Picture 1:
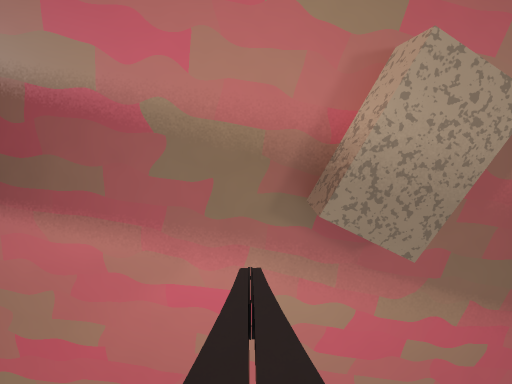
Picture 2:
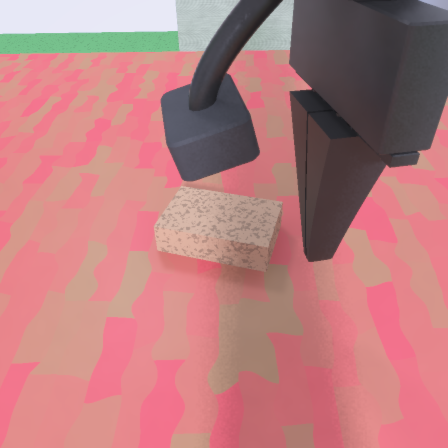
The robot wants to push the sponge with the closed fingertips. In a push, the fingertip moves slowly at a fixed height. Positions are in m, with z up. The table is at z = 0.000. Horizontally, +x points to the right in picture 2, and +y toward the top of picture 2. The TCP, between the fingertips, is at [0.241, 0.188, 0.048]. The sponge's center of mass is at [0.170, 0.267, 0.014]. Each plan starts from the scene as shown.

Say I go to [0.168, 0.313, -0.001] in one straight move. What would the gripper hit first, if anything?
The sponge

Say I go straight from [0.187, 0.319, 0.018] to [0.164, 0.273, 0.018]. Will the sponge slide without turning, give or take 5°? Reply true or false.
false

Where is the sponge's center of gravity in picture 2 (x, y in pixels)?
[220, 225]

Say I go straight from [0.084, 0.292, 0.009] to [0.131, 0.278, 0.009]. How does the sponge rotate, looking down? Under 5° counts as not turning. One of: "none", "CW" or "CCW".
none

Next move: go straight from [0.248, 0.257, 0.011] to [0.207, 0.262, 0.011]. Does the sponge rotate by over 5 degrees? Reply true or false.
false

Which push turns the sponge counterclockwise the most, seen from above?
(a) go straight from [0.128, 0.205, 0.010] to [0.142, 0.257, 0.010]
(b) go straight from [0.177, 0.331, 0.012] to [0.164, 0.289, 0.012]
(b)
